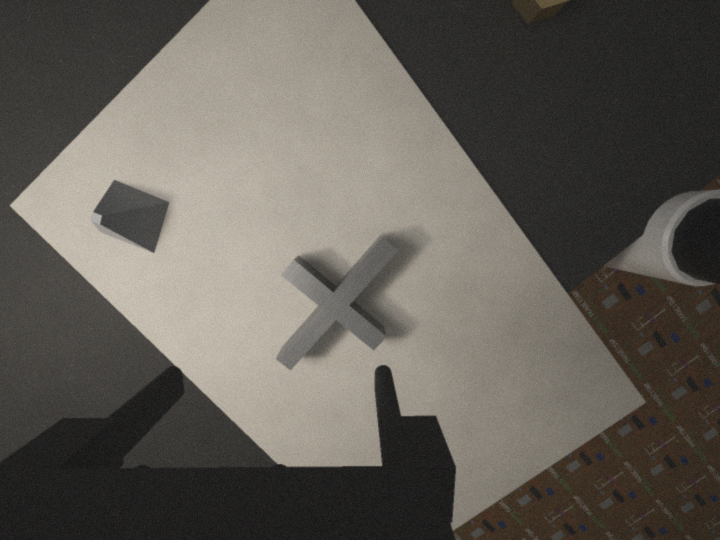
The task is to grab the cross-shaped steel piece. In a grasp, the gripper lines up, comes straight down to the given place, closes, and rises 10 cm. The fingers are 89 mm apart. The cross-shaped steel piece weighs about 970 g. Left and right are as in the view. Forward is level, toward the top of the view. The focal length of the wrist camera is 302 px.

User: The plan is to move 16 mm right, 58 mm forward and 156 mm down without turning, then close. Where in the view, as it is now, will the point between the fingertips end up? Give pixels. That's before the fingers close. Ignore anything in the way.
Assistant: [334, 233]

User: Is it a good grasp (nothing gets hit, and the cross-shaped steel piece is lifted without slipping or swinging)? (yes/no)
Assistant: no
